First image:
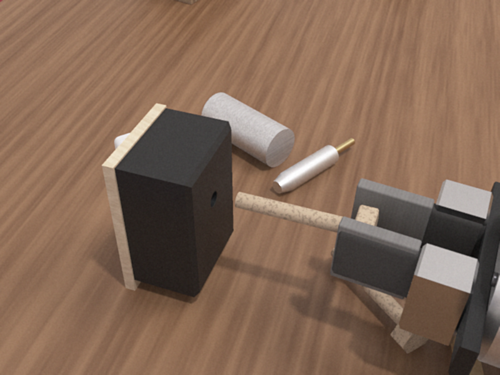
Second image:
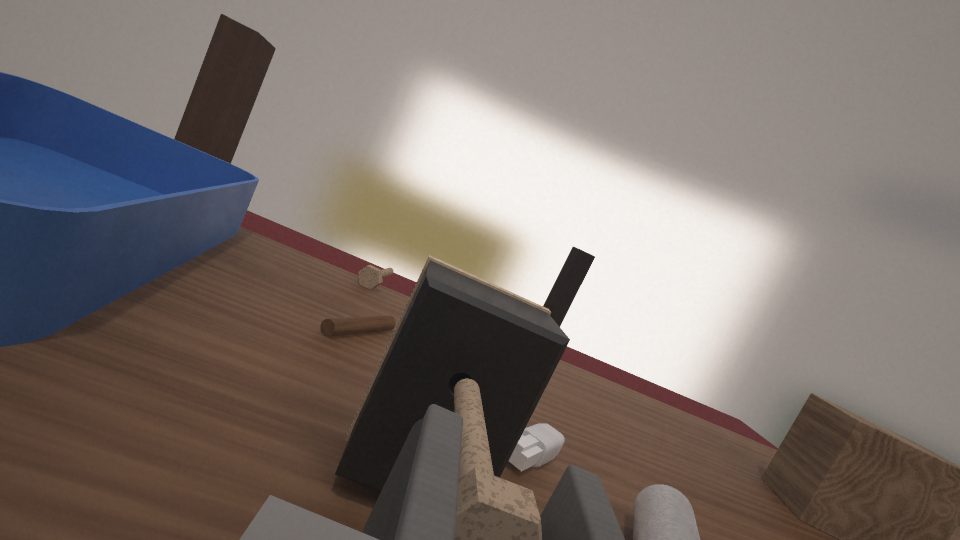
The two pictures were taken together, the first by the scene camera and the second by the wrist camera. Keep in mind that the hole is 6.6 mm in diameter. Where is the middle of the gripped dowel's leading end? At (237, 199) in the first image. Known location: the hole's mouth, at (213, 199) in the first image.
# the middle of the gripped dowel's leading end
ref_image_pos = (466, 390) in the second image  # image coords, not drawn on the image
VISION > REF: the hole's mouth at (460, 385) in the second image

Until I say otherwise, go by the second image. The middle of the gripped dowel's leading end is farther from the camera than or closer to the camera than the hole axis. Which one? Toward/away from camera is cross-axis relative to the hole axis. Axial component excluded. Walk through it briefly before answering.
The second image: leading end at (466, 390), hole at (460, 385)
The first image: leading end at (237, 199), hole at (213, 199)
Let g be the gap along the axis, d the offset away from the second image's camera, and s the offset to the right in the second image
s ≈ 1.4 mm
In the second image it looks 1.5 mm out along the axis: 0.39 g + 0.92 d - 0.01 s = 1.5
In the first image it looks 9.2 mm out along the axis: 0.95 g + 0.3 d + 0.09 s = 9.2
Solving: g = 10.4 mm, d = -2.8 mm
=> closer

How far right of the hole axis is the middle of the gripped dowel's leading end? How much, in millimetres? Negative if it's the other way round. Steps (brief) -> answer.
Leading end at (466, 390), hole at (460, 385)
Gap along the axis ≈ 10.5 mm
Pushed straight in, it lands at (465, 374)
Its miss has a component of 5.0 px right
Scale that way ≈ 3.72 px/mm
Offset = 5.0 / 3.72 = 1.3 mm
=> 1.3
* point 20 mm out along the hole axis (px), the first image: (260, 210)
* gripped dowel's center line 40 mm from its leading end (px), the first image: (336, 223)
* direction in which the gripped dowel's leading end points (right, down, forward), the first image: [-0.94, -0.22, 0.26]
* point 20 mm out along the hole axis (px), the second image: (463, 420)
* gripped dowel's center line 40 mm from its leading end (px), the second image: (477, 492)
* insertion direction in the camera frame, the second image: [-0.07, -0.16, 0.98]
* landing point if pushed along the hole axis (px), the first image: (213, 193)

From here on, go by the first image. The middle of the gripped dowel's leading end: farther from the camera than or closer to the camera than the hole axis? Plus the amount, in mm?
closer, 2.4 mm

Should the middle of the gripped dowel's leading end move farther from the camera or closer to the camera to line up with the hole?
farther
